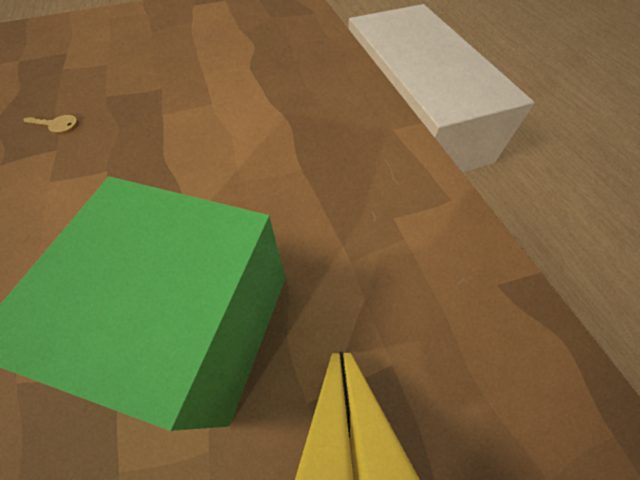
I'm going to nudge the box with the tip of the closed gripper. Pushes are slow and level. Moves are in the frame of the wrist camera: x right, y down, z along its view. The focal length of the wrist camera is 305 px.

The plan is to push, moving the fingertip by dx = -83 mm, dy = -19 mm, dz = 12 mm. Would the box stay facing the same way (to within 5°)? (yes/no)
yes
